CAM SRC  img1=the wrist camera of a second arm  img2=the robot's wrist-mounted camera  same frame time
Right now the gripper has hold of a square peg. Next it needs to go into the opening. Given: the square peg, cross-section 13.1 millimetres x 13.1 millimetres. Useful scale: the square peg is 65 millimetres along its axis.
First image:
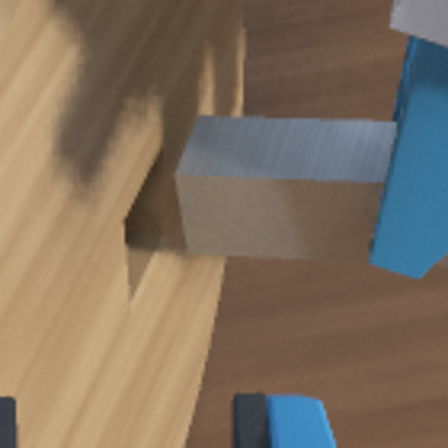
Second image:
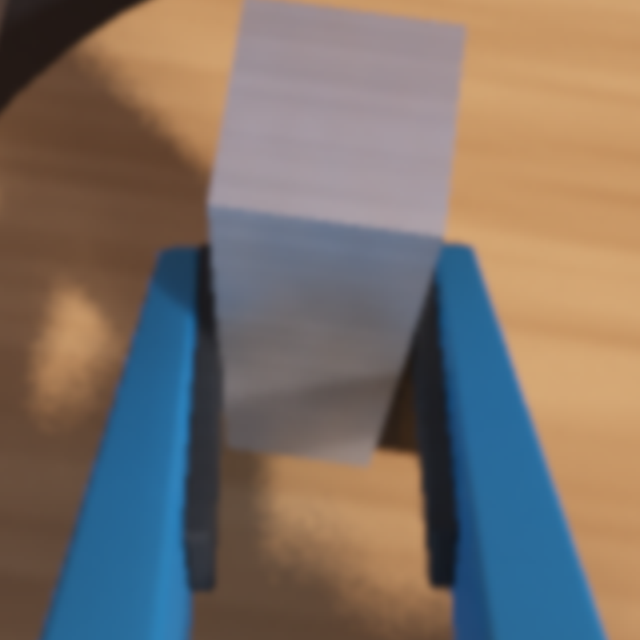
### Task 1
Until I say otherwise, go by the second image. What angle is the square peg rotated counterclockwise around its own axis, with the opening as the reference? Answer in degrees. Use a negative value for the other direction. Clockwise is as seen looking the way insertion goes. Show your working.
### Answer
Across its tip, its midline runs from (238, 378) to (376, 397)
Matched to the opening, that would run from (238, 378) to (376, 396)
So it's rolled about 1° clockwise
So: -1

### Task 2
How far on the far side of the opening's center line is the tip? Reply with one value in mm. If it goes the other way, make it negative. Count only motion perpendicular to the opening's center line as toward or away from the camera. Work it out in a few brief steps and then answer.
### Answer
The second image: tip at (307, 387), opening at (362, 368)
The first image: tip at (193, 184), opening at (146, 229)
Let g be the gap along the axis, d the offset away from the second image's camera, and s the offset to the right in the second image
s ≈ -4.3 mm
In the second image it looks -3.6 mm out along the axis: 0.36 g + 0.93 d + 0.04 s = -3.6
In the first image it looks 5.1 mm out along the axis: 0.96 g + 0.13 d - 0.24 s = 5.1
Solving: g = 5.0 mm, d = -5.6 mm
So: -5.6

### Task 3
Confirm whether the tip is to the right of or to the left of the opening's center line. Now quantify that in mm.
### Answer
4.3 mm left

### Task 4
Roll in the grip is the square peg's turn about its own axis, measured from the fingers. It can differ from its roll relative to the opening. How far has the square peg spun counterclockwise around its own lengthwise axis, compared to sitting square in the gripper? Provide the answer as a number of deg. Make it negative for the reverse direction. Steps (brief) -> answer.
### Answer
Across its tip, its midline runs from (238, 378) to (376, 397)
Square in the fingers, that would run from (237, 388) to (377, 387)
So it's rolled about 8° clockwise
So: -8

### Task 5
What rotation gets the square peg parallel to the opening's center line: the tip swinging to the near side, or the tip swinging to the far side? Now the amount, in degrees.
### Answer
6 degrees to the near side

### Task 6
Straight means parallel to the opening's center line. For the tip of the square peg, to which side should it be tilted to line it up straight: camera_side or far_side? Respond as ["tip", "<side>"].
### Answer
["tip", "camera_side"]
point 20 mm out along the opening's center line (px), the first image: (292, 254)
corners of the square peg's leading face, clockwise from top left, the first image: (198, 115), (210, 193), (188, 253), (174, 174)
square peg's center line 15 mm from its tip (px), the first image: (303, 188)
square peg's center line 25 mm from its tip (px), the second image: (316, 311)
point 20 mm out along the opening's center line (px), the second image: (393, 291)
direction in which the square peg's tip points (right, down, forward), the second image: [-0.04, 0.42, 0.90]
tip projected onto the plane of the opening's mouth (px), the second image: (302, 404)
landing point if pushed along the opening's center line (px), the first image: (157, 178)

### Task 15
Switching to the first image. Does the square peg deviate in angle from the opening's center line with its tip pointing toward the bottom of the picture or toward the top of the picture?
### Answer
down

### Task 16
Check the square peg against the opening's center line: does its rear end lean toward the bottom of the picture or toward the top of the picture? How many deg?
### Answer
7 degrees up
